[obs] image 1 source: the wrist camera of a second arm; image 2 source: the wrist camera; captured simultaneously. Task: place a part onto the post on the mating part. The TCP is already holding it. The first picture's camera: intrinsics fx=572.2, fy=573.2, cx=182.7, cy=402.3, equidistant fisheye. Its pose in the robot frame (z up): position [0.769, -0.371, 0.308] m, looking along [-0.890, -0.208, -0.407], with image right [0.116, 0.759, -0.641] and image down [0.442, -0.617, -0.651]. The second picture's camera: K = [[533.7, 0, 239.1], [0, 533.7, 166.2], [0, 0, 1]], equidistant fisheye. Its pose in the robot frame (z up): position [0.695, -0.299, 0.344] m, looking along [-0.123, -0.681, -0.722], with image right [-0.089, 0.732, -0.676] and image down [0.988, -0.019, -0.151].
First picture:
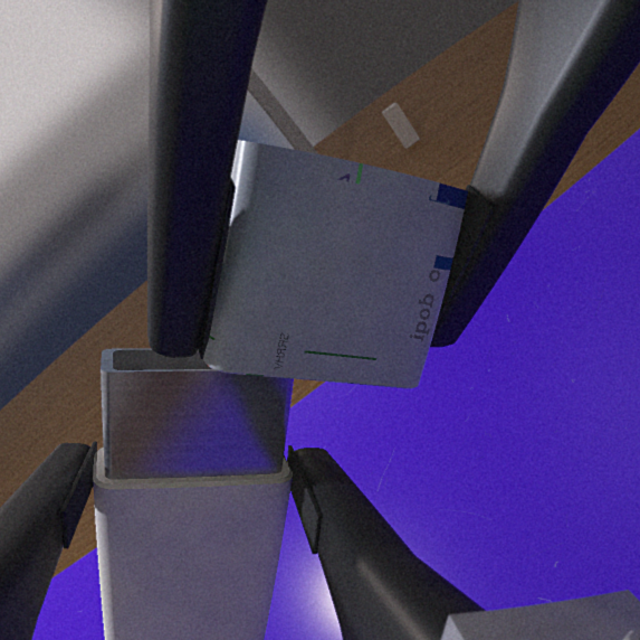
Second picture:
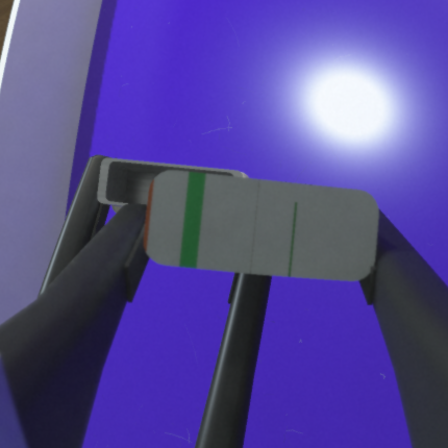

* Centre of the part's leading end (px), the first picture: [310, 363]
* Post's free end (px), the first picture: [197, 358]
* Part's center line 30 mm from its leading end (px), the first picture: [350, 163]
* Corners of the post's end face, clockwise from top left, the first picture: [101, 348], [281, 347], [297, 370], [100, 372]
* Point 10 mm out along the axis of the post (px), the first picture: [199, 297]
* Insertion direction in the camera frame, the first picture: [-0.03, 0.90, 0.44]
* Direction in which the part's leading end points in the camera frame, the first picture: [-0.13, 0.89, 0.43]
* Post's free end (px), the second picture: [168, 187]
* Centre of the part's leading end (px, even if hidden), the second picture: [244, 227]
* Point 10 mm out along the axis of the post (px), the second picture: [161, 182]
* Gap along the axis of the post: 1.8 mm
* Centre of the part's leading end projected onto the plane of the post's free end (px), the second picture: [244, 227]
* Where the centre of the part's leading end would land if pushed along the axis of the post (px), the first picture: [308, 374]
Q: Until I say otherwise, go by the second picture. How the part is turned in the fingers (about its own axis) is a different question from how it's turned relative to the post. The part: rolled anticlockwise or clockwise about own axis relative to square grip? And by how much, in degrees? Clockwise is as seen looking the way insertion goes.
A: Clockwise, 5 deg
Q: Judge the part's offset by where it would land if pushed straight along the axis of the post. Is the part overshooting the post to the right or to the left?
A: right
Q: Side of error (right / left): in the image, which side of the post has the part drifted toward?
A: Right
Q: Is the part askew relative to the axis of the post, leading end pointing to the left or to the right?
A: Left
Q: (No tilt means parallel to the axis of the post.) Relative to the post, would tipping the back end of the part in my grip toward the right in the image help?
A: No
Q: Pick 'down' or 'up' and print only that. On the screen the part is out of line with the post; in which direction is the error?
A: down
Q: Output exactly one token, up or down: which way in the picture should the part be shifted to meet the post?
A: up
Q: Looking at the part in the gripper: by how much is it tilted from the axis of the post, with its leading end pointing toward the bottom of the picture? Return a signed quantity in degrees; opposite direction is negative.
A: -1
